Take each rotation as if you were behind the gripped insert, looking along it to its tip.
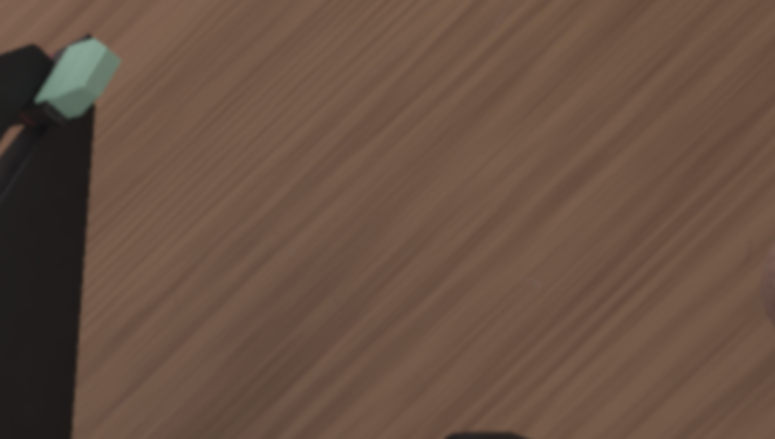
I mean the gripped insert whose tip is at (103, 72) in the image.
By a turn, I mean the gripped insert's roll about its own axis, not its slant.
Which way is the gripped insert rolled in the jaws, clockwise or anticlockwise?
Clockwise
